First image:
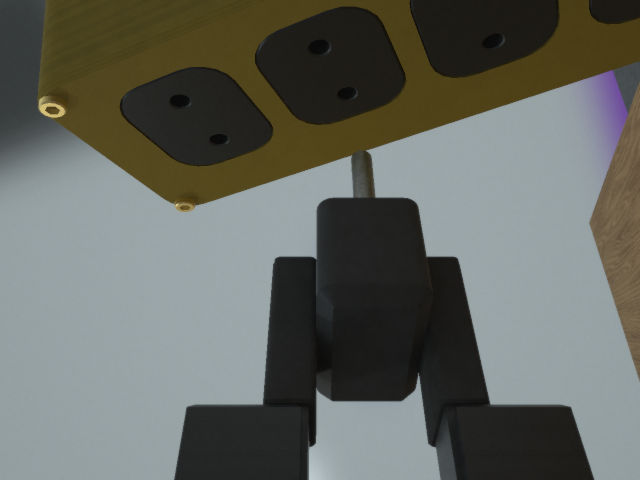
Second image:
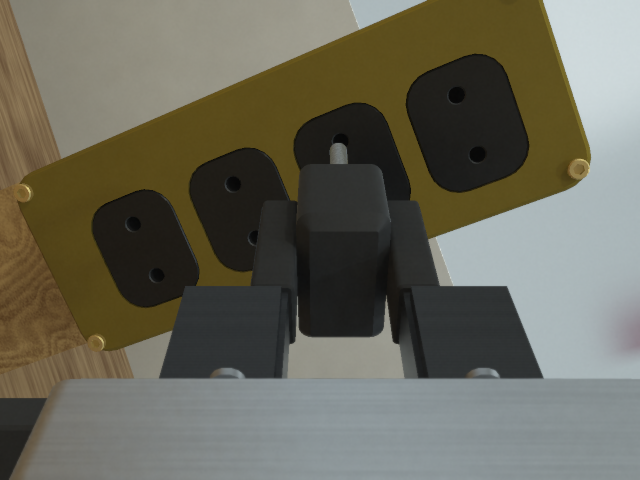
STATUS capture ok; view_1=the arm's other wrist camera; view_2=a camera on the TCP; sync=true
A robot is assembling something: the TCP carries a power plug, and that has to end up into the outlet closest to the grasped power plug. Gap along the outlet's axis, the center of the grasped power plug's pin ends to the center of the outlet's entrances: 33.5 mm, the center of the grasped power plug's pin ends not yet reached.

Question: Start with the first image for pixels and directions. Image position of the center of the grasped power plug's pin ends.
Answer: [359, 192]
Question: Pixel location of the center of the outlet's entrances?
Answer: [333, 72]
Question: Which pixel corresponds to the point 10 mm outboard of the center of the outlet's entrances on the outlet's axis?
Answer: [339, 105]
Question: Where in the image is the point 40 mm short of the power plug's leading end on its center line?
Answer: [369, 337]
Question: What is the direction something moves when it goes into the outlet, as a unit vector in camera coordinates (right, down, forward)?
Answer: [-0.12, -0.89, 0.43]
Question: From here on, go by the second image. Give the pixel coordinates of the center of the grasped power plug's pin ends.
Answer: [337, 182]
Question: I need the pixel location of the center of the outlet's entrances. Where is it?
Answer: [351, 169]
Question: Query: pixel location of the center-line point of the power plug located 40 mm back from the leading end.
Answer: [342, 273]
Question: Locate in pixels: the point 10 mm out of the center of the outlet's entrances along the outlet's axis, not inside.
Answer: [349, 174]
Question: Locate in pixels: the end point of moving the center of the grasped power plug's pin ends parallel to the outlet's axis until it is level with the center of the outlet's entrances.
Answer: [348, 167]
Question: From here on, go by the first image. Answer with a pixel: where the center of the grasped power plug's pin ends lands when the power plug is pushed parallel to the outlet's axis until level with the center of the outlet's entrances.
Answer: [338, 74]
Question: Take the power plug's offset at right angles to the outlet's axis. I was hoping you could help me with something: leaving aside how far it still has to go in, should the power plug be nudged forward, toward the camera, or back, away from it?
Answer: forward
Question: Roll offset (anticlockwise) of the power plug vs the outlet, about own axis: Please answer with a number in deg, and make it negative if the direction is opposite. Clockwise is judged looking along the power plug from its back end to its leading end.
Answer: -23
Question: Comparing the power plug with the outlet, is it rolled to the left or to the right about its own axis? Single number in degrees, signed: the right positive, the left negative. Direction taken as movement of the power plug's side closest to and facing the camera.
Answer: 23
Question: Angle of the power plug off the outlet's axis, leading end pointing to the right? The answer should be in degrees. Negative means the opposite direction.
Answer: 4
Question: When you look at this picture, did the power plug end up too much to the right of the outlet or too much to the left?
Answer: right
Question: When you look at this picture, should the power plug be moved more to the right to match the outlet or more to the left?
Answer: left
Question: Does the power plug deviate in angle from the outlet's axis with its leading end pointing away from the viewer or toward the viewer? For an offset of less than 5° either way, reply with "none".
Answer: away
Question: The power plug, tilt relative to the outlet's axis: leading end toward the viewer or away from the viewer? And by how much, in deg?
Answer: away, 21°
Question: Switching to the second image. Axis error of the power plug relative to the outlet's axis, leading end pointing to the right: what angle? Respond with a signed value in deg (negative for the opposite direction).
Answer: -7
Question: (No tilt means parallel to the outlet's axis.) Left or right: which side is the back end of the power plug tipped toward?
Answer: Right
